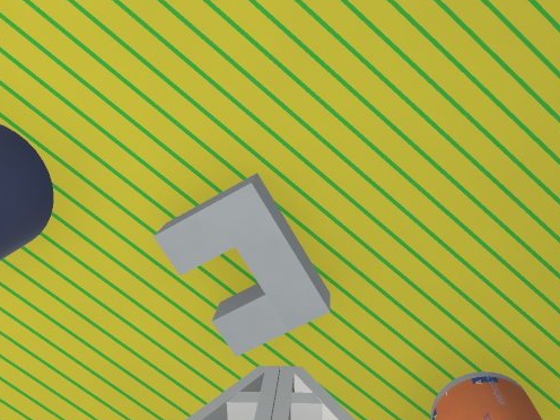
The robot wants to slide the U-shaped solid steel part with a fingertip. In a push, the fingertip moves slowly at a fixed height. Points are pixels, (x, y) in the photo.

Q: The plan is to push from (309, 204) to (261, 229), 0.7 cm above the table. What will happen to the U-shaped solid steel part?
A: It slides, and turns counterclockwise by about 20° (seen from above).
